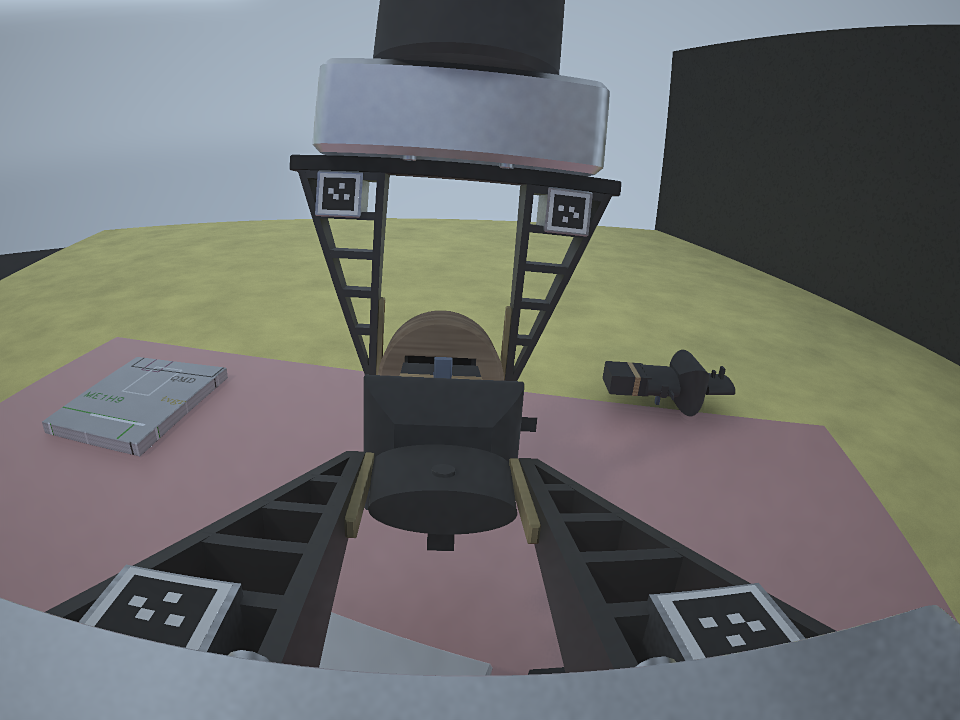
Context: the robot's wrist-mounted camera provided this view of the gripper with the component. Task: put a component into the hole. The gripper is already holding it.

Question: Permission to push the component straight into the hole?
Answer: Yes. It's lined up and straight, so slide it straight in.
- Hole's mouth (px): [439, 375]
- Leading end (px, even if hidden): [439, 382]
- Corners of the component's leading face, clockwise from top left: [405, 362], [475, 365], [473, 401], [404, 398]
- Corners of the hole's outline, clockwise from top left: [404, 355], [476, 358], [473, 395], [403, 391]
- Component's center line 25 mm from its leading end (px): [440, 403]
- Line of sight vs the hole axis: 15°
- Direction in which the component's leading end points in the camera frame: [-0.08, -0.23, 0.97]

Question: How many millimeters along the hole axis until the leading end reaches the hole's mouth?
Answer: Unclear when looking along the axis: about 0 to 21 mm. A side view would settle it.
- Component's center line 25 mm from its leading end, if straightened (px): [439, 403]
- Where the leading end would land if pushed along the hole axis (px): [439, 375]
